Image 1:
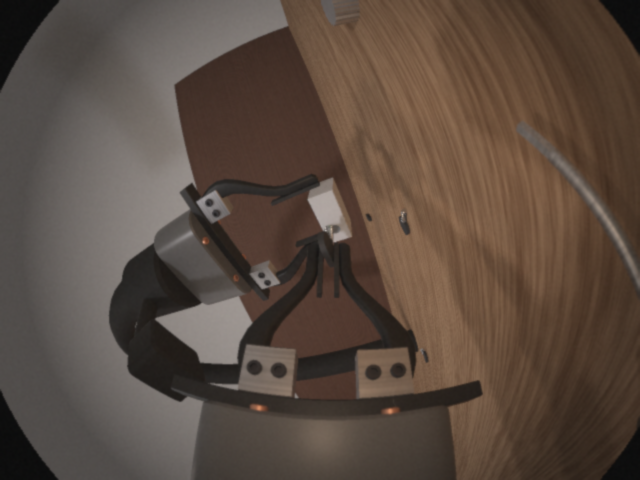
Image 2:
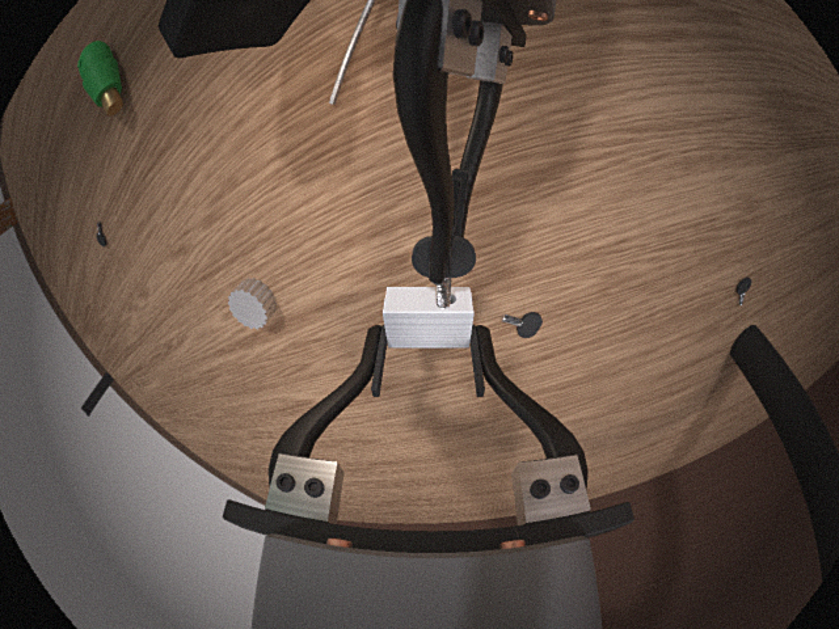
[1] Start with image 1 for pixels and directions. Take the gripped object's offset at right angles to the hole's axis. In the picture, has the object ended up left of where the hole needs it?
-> Yes
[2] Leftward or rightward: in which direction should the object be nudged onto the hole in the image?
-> Rightward
